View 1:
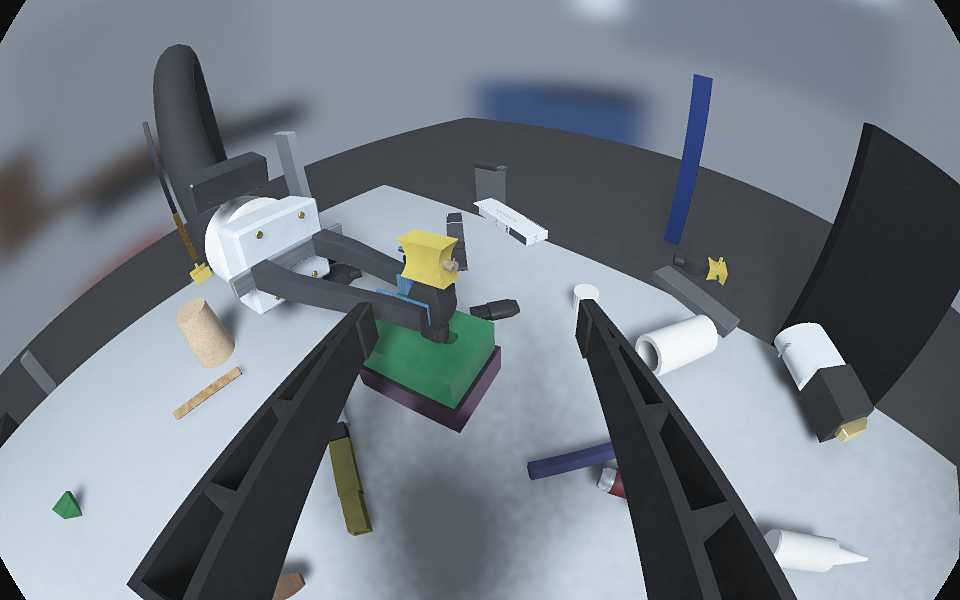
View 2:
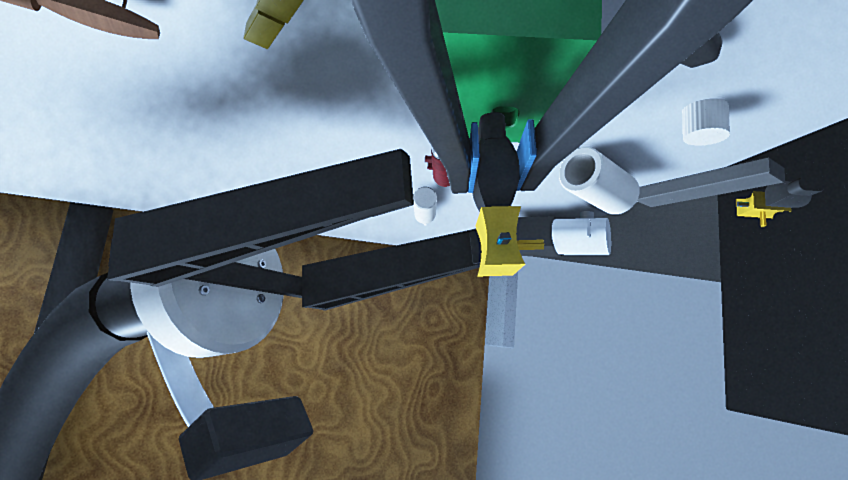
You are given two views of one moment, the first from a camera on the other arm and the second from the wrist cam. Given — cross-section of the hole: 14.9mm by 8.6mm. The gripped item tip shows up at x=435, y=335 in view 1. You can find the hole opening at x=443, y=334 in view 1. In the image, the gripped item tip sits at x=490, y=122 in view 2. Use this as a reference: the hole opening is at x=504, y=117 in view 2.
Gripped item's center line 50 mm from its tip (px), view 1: x=426, y=240
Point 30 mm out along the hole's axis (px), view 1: x=435, y=287
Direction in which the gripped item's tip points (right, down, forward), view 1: [0.00, 0.83, 0.55]
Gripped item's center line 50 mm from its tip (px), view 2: x=499, y=268
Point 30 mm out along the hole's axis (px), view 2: x=498, y=201
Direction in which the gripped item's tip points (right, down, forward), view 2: [-0.02, -0.98, 0.22]
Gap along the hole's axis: 2.8 mm
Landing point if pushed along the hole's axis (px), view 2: x=491, y=114
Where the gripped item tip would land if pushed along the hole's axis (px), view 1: x=435, y=339
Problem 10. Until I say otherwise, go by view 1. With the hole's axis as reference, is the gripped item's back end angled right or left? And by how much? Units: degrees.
Right, 4°
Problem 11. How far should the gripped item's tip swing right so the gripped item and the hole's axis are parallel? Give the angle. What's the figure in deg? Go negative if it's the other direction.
4
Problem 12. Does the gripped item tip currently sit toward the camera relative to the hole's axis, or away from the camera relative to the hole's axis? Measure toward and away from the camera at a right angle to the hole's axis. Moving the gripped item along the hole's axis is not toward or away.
Toward
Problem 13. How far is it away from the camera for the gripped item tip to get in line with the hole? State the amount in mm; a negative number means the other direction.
2.5
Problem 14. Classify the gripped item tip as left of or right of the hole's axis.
Left
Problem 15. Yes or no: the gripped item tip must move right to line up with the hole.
Yes
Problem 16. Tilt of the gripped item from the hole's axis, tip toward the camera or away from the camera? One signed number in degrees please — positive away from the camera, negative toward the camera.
-5
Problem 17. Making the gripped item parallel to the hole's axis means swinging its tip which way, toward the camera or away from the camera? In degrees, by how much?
Away, 5°
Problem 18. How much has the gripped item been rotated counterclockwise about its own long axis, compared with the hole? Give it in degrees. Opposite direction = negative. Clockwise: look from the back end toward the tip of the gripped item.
-1
